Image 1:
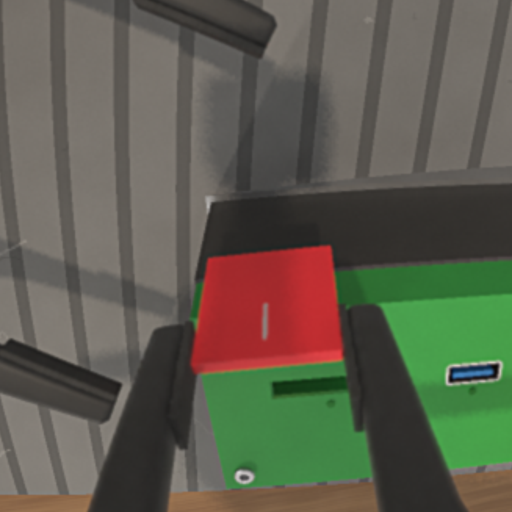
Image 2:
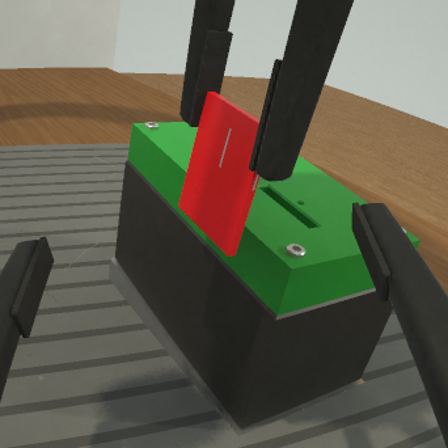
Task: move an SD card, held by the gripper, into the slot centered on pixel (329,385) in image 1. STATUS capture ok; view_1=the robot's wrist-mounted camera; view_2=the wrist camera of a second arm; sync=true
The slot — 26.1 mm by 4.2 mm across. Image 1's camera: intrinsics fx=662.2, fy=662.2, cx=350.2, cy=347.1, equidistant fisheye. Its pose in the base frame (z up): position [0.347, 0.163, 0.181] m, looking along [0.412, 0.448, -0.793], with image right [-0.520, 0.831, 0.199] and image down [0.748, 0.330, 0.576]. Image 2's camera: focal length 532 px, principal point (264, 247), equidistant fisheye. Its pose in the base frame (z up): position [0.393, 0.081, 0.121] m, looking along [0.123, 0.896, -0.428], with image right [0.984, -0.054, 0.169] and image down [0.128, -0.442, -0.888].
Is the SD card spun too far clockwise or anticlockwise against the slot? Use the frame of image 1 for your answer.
anticlockwise

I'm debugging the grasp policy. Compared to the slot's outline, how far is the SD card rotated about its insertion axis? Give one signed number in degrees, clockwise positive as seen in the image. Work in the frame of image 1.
-2°
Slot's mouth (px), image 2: (287, 204)
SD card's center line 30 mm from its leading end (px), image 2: (236, 117)
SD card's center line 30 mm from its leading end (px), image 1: (267, 354)
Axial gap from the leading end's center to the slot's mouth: 2.1 mm
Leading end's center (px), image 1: (269, 255)
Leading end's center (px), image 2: (204, 230)

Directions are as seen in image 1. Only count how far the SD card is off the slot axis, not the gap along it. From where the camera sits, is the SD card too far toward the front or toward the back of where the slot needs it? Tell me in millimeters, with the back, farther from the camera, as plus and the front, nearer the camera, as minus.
-35.4 mm

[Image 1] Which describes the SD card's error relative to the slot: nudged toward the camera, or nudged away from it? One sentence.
It's nudged toward the camera.
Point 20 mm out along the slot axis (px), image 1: (336, 446)
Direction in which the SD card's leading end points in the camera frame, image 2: [-0.28, 0.84, 0.47]
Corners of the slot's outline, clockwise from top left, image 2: (257, 185), (268, 184), (319, 225), (309, 227)
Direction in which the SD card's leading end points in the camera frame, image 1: [-0.08, -0.64, 0.77]
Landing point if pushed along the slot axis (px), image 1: (269, 251)

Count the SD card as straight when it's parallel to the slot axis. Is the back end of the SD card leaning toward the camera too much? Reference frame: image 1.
No

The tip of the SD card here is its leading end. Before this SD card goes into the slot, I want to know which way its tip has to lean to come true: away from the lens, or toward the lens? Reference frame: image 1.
Away from the lens
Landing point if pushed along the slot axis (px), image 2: (203, 237)

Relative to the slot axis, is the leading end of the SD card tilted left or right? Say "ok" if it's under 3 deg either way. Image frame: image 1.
ok
